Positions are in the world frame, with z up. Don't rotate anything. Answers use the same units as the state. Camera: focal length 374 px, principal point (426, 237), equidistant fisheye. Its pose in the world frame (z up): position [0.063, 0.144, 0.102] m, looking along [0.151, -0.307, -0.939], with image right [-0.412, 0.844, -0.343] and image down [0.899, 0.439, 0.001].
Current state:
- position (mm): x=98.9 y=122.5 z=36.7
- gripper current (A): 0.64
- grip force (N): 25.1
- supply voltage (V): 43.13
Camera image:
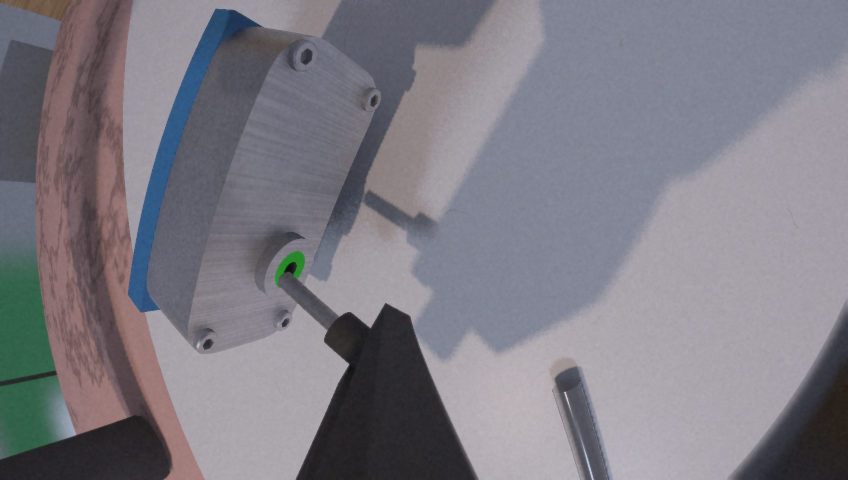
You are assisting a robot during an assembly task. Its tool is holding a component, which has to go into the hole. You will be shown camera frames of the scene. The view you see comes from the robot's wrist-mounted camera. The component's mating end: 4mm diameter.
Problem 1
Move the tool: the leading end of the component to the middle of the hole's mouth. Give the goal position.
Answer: x=99.5 y=118.8 z=29.9
